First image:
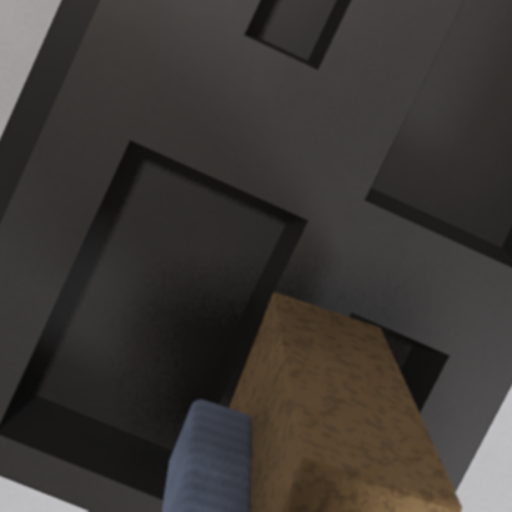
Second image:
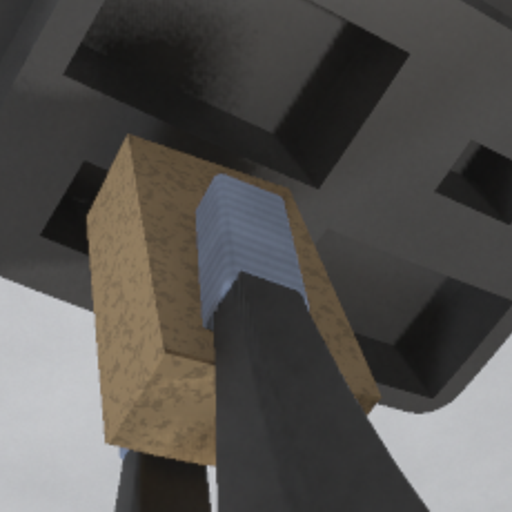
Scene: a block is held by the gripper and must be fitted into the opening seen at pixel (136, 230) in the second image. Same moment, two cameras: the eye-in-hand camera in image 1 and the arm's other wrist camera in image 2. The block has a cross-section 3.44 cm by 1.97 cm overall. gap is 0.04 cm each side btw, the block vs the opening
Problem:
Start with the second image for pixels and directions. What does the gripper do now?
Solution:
Turn the block 5° clockwise, as seen from its tail end. Shift the block 11 mm to the left and 11 mm further from the camera. Then guide it straight in.

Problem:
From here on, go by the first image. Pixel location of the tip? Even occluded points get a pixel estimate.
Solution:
(292, 398)

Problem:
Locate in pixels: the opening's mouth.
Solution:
(359, 416)

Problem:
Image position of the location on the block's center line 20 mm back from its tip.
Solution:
(301, 452)

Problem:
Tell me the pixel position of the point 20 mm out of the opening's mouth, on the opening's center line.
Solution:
(376, 468)

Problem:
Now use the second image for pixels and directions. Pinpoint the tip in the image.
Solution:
(188, 202)

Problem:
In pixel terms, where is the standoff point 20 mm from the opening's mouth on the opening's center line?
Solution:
(146, 288)

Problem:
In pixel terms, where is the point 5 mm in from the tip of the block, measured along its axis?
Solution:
(192, 216)

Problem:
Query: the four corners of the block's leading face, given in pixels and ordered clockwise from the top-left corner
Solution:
(128, 135), (285, 188), (242, 262), (89, 214)

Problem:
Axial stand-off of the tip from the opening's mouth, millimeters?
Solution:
10 mm

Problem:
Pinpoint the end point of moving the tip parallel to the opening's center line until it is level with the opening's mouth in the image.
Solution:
(182, 176)

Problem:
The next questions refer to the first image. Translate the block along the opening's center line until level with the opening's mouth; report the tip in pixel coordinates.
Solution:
(288, 375)
